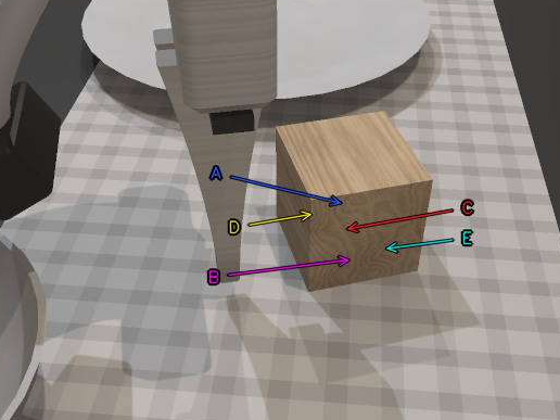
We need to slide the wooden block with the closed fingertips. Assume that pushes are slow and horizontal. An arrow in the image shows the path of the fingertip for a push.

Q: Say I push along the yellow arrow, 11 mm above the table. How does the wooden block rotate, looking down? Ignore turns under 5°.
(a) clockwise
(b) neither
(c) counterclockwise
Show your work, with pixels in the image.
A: The push goes from (249, 224) to (310, 214).
In the image, it goes mostly right.
The center of mass is at (347, 199). Projected to the push's height, it's at (345, 225).
The push's line passes above the center of mass.
Pushing right, above the center of mass, turns it clockwise.
Answer: a
